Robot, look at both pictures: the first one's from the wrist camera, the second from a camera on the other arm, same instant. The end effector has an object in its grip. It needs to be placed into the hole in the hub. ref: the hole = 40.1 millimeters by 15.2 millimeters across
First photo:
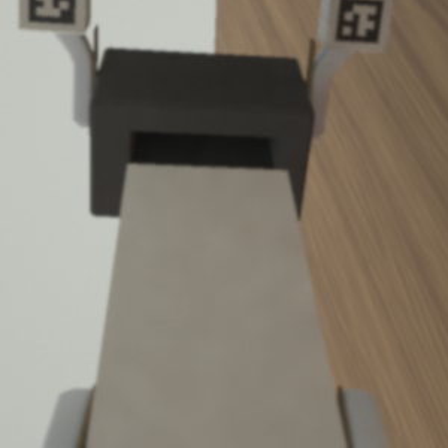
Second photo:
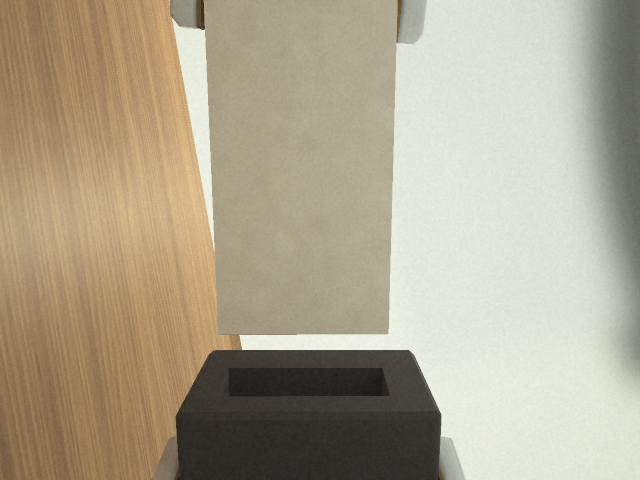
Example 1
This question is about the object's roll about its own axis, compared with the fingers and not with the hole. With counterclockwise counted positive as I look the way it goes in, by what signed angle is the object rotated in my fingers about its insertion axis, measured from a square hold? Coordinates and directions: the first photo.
-4°
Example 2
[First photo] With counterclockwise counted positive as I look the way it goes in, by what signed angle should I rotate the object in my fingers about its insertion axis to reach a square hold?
4°
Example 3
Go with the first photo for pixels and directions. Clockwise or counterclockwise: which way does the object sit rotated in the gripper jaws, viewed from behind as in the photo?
Clockwise
